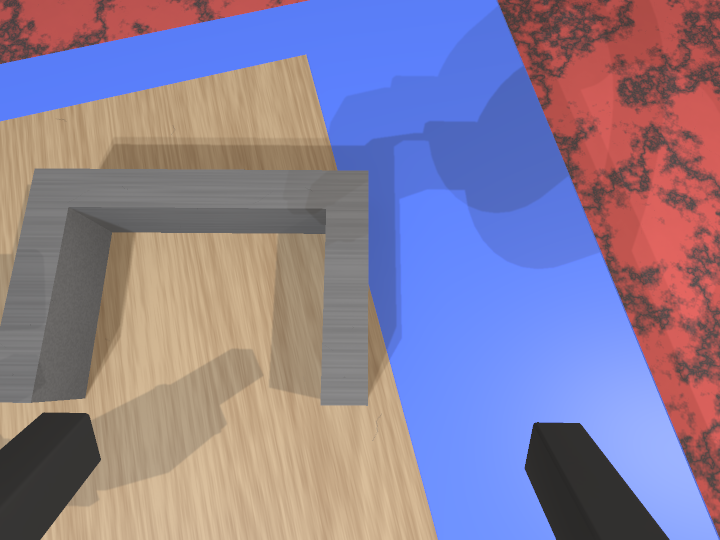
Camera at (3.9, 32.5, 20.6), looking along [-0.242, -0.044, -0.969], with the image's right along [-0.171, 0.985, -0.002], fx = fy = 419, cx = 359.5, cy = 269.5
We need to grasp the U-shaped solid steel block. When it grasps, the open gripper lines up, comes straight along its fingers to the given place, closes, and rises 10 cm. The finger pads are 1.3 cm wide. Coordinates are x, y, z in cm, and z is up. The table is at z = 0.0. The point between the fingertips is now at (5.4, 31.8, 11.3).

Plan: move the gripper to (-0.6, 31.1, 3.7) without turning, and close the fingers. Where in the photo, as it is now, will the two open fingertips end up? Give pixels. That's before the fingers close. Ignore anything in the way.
(237, 259) and (451, 263)

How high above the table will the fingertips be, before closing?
3.7 cm

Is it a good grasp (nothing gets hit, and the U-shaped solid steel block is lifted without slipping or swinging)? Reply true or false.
false

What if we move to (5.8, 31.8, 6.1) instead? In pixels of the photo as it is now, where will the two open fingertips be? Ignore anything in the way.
(190, 427) and (465, 433)

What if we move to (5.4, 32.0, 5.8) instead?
(202, 415) and (470, 421)
